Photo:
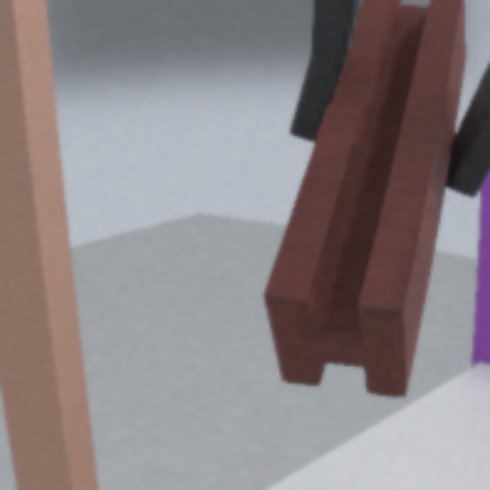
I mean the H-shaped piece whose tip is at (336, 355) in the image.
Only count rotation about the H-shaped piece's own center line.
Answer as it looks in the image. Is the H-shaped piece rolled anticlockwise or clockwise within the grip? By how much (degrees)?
20° anticlockwise
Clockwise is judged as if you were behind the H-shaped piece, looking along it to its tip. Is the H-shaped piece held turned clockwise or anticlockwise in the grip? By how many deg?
20° clockwise
